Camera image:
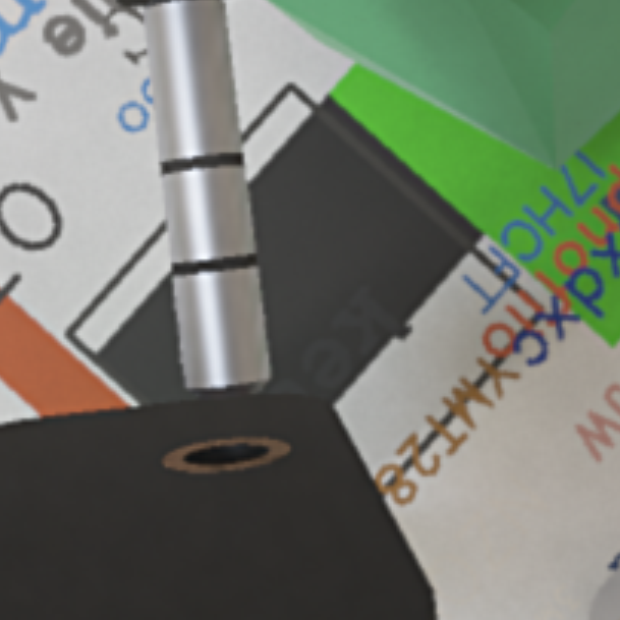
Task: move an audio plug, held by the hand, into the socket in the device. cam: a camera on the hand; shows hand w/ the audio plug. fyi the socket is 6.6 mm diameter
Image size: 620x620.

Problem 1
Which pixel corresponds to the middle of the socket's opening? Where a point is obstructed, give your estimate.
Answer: (226, 454)

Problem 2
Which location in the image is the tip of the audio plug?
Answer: (229, 394)

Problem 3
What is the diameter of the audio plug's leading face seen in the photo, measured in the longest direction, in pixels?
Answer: 60

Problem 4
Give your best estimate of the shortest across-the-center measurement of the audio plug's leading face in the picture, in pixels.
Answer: 5

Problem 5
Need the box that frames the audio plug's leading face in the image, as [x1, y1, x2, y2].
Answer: [199, 390, 259, 399]

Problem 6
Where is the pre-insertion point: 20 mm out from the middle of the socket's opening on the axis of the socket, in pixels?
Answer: (198, 185)

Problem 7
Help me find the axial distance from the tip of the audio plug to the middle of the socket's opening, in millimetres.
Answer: 4.5

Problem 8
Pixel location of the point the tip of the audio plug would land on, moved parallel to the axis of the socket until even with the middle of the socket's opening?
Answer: (236, 456)

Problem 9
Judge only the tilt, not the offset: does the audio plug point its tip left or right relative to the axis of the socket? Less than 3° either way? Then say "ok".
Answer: ok

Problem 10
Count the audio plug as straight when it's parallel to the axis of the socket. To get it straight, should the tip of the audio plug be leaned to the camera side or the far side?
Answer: Lean it 6° to the far side.

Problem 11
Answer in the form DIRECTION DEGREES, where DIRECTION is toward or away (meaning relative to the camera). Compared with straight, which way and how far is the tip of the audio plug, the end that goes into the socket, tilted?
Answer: toward 6

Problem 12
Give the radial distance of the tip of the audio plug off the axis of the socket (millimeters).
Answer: 1.2
